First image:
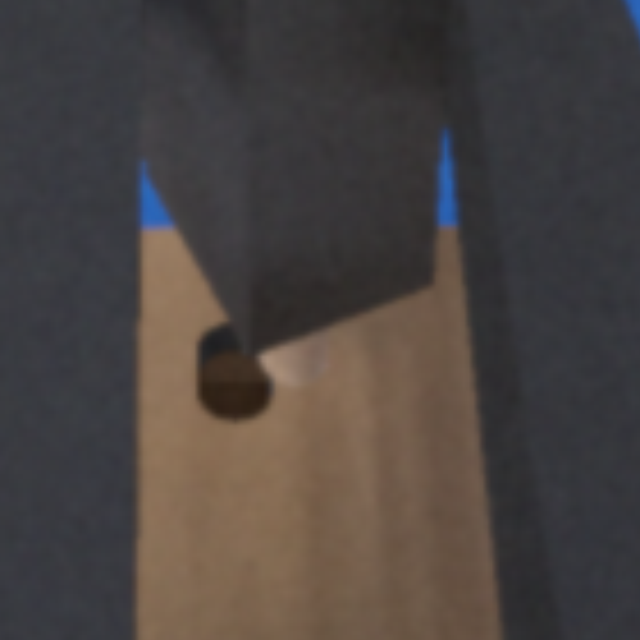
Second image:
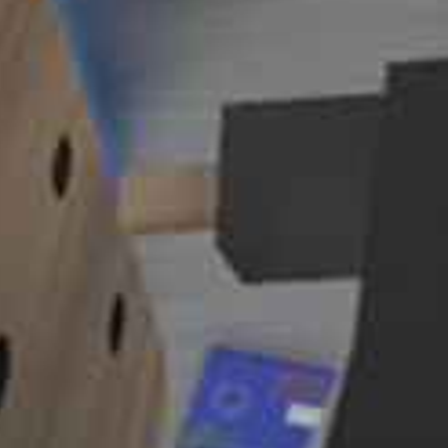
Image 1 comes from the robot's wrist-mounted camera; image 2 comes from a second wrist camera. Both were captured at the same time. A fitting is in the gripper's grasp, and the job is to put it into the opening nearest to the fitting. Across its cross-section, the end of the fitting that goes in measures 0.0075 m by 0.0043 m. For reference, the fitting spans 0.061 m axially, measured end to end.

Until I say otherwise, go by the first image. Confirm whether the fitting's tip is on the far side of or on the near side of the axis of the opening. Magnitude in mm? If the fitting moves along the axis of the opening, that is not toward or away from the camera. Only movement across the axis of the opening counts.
near side, 2.8 mm
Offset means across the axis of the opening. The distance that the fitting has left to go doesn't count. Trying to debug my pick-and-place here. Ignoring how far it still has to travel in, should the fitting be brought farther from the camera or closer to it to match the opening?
Farther
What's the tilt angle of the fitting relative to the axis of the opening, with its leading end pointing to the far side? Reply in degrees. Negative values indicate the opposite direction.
1.4
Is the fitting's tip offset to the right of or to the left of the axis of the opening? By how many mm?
right, 3.4 mm
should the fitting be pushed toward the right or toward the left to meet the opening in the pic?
toward the left
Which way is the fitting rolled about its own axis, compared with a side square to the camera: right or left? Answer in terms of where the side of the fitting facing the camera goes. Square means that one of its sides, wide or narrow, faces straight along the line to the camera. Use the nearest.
right
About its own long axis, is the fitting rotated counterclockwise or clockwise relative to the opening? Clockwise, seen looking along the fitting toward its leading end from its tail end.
counterclockwise
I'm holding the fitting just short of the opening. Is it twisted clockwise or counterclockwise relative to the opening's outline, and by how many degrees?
Counterclockwise, 24.2 degrees.
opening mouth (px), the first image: (234, 370)
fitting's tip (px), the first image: (285, 343)
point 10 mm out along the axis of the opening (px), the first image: (234, 276)
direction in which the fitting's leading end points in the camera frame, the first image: [0.03, 0.77, 0.64]
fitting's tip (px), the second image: (125, 202)
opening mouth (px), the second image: (62, 166)
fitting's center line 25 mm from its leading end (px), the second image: (352, 187)
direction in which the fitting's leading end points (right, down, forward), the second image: [-0.99, 0.08, 0.11]
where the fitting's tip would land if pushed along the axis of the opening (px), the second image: (64, 206)
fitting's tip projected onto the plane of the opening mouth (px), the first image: (283, 406)
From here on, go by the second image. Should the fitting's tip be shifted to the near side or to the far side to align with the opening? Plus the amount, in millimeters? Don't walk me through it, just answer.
0.0 mm
